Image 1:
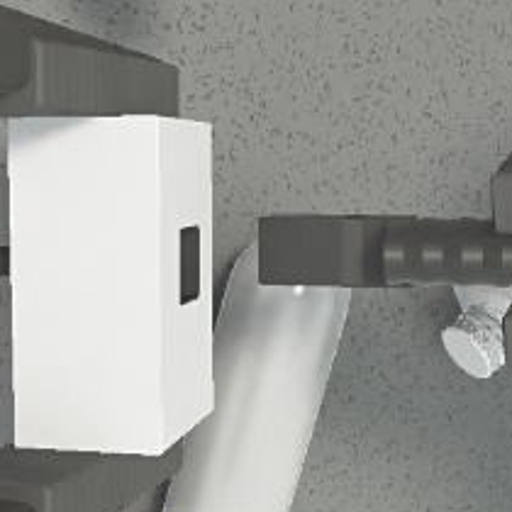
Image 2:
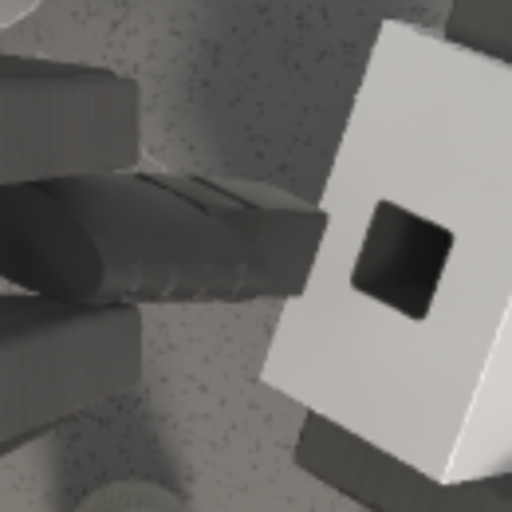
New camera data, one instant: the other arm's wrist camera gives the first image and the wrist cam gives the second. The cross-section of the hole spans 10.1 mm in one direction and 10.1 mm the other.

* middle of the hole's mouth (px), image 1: (189, 264)
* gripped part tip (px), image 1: (265, 248)
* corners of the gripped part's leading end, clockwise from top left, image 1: (258, 218), (271, 215), (271, 277), (258, 283)
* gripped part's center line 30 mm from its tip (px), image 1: (475, 251)
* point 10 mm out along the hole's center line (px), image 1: (259, 265)
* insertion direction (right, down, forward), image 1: [-0.98, -0.02, 0.22]
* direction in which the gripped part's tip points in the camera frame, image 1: [-0.98, -0.02, 0.21]
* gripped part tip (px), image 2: (283, 238)
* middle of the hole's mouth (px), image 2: (401, 259)
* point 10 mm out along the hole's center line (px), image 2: (350, 259)
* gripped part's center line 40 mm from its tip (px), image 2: (24, 230)
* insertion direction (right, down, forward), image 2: [0.59, 0.03, 0.81]
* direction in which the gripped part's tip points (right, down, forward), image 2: [0.59, 0.04, 0.80]
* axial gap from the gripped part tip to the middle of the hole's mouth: 8.7 mm
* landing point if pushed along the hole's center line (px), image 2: (328, 240)
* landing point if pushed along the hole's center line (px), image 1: (207, 247)

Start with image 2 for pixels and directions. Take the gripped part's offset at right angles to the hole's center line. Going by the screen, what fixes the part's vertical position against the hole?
Bring it lower

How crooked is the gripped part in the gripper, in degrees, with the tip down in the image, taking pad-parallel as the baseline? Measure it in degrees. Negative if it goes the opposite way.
5

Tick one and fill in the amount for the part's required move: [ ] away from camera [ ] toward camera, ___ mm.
Toward camera, 9.4 mm

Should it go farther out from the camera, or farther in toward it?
Farther in toward the camera, 9.4 mm.

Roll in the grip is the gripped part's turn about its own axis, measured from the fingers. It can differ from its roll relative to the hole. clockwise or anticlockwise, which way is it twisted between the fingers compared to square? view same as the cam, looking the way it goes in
clockwise

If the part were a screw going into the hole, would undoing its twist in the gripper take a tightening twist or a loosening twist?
It would take a loosening twist of 19 degrees.

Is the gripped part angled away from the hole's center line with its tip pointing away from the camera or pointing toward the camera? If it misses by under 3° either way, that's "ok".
ok

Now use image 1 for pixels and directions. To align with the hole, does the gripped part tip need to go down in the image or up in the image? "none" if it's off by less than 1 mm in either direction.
down

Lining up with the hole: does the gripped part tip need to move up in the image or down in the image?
down
